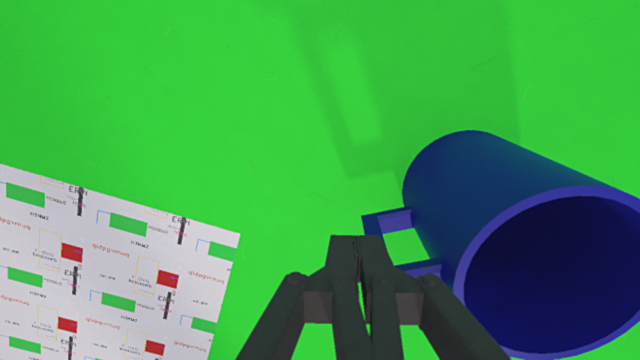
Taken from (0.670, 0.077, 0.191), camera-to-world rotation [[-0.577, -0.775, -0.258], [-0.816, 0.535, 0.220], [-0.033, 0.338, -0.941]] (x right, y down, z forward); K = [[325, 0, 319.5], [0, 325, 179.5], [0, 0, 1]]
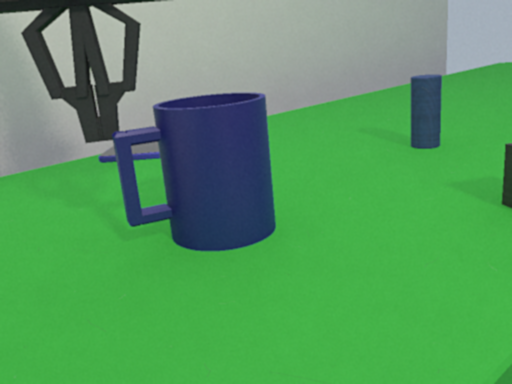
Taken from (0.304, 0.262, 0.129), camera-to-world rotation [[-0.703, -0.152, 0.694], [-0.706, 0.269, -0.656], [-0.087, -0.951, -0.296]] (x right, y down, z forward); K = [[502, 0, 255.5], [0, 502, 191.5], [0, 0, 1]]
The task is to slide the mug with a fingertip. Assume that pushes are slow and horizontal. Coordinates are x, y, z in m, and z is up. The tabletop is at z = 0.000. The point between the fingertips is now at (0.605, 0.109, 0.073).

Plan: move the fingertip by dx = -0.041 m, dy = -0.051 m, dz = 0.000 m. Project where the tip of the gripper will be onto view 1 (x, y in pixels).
(513, 259)

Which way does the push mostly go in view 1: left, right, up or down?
right

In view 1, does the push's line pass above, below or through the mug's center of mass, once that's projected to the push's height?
Through it

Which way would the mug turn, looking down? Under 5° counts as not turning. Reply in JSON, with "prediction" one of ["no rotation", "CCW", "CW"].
{"prediction": "no rotation"}

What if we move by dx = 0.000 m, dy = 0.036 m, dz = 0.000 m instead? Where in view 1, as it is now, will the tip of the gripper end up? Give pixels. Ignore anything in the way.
(286, 287)

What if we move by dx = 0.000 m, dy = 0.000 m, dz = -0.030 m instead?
(350, 216)

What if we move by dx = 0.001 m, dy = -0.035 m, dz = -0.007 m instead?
(425, 195)

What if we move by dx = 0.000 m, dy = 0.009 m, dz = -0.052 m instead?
(335, 206)
